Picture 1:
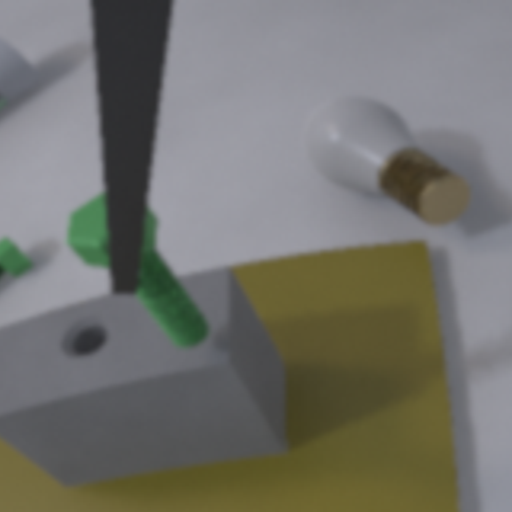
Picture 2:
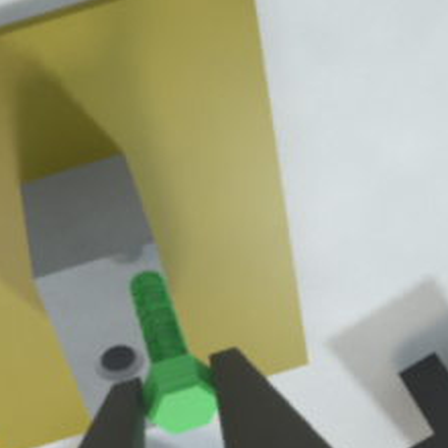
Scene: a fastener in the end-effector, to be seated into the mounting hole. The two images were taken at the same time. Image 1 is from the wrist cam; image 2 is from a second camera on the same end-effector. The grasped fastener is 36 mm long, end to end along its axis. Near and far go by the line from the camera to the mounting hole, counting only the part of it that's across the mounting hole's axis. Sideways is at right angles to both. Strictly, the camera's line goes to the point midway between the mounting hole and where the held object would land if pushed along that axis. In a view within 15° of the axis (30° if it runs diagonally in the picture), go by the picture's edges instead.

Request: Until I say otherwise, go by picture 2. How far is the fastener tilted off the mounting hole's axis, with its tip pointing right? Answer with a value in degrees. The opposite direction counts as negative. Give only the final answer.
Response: 0

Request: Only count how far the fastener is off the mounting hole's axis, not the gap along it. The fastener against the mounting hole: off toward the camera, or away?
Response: toward the camera

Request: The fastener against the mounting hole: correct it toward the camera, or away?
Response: away

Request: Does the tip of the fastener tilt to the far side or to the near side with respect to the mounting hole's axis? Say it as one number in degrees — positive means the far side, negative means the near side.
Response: 0
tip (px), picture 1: [191, 333]
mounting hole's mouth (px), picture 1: [86, 336]
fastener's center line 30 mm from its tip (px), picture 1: [119, 238]
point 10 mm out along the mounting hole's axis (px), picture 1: [62, 311]
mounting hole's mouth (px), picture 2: [119, 363]
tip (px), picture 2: [146, 283]
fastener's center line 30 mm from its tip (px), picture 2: [178, 384]
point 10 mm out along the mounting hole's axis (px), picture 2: [126, 393]
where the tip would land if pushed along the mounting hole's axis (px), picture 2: [141, 266]
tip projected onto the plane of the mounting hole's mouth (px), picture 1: [203, 350]

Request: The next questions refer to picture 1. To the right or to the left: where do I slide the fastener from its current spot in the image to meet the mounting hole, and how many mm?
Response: To the left, 17.1 mm

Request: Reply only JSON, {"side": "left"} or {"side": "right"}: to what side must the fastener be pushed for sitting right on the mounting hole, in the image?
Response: {"side": "left"}
